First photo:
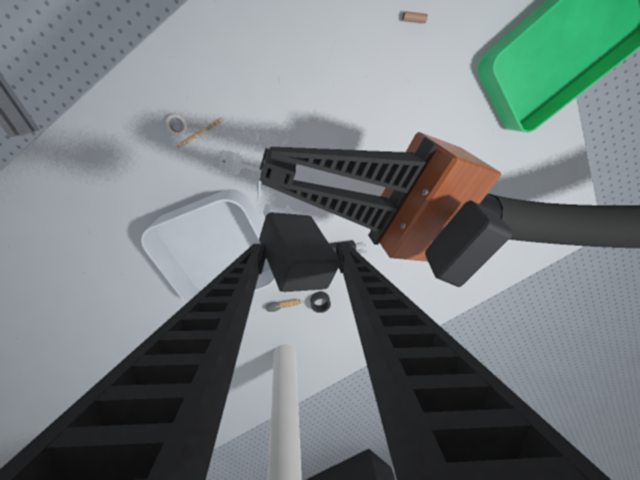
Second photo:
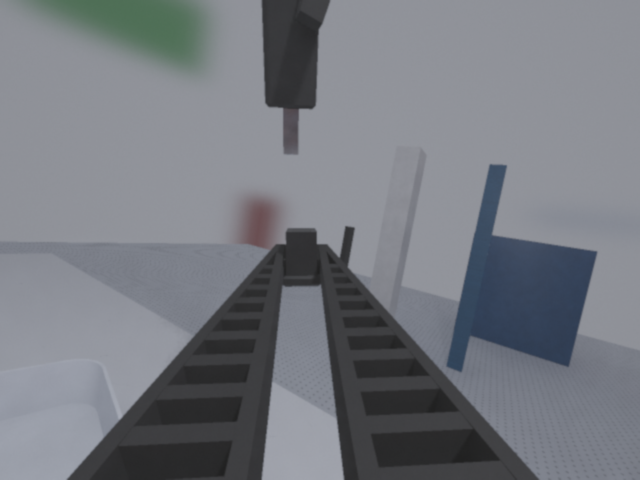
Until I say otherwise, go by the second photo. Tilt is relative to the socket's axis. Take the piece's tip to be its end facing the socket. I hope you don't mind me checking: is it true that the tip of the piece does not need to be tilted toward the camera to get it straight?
No
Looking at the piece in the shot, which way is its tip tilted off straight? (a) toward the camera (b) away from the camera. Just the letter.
b
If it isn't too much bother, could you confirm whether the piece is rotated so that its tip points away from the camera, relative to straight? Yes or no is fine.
Yes
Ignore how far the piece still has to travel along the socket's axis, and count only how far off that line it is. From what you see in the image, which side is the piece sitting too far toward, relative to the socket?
The left
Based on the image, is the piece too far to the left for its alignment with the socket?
Yes
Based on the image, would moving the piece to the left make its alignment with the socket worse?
Yes
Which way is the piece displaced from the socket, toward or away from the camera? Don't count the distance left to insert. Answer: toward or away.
toward
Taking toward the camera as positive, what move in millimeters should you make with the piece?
-1.4 mm
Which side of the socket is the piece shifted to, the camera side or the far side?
The camera side, 1.4 mm.
